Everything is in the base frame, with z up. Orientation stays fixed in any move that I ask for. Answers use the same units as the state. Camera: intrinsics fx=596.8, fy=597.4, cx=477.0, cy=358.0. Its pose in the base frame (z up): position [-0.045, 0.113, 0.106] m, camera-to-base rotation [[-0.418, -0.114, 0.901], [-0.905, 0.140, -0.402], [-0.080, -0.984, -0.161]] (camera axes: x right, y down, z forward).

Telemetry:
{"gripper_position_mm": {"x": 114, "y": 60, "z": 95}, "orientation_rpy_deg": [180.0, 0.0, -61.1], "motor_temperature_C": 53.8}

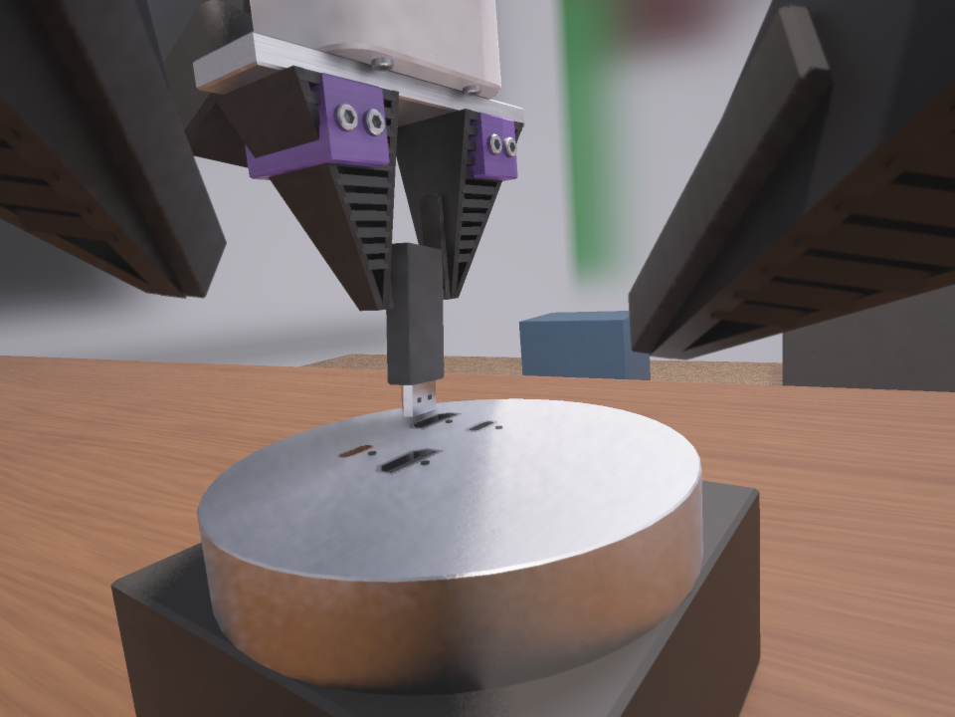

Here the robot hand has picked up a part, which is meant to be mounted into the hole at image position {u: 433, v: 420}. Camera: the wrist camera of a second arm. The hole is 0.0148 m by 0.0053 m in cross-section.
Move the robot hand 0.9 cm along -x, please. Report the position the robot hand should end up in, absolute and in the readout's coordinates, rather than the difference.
{"x": 105, "y": 60, "z": 95}

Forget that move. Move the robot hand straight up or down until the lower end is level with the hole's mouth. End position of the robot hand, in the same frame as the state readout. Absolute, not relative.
{"x": 114, "y": 60, "z": 94}
